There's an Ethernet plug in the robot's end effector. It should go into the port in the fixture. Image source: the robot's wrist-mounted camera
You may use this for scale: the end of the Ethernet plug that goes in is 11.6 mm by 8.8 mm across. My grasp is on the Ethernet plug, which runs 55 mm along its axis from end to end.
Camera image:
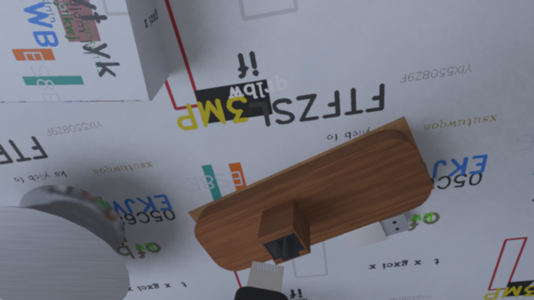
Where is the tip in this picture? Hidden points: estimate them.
(267, 270)
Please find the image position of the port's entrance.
(284, 246)
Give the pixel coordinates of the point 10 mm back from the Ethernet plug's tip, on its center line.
(263, 291)
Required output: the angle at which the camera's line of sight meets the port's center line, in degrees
43 degrees
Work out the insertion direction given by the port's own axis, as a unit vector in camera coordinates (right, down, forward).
[0.09, -0.44, 0.89]
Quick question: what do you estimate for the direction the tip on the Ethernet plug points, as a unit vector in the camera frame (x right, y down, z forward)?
[0.13, -0.38, 0.92]
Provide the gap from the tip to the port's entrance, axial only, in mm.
16.3 mm
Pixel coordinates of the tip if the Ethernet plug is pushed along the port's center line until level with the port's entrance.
(271, 239)
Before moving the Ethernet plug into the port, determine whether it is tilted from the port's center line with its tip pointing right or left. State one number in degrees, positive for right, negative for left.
2
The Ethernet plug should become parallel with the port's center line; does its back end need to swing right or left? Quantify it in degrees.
Right, 2 degrees
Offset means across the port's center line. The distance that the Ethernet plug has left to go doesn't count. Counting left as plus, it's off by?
5.5 mm
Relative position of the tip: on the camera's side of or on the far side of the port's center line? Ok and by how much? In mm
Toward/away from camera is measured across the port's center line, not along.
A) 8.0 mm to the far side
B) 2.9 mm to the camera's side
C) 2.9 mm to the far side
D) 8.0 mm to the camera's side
B
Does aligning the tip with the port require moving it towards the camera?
No
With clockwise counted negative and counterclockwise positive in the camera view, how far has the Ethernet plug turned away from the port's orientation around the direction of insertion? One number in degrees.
-35°
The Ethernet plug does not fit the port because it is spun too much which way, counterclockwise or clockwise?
clockwise
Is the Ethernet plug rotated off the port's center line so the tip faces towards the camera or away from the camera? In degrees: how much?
Away, 4 degrees
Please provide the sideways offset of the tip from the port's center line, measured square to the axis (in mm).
6.2 mm
